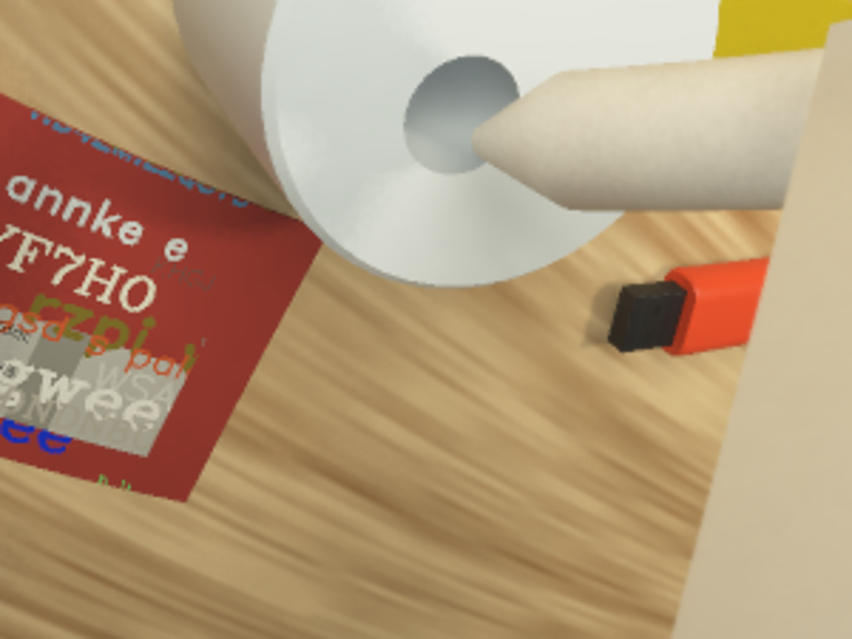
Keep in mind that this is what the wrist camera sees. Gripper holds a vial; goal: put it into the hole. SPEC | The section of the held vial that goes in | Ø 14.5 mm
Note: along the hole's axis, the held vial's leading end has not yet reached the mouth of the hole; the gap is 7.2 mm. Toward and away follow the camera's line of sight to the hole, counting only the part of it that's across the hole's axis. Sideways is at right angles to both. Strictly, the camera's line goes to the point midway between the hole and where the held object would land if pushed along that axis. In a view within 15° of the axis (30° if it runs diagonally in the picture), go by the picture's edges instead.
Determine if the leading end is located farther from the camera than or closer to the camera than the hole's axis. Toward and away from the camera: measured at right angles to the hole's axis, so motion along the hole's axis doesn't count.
Closer
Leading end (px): [483, 141]
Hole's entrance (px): [463, 115]
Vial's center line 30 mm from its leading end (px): [712, 135]
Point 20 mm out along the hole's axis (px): [559, 198]
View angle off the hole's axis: 39°
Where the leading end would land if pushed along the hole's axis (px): [451, 113]
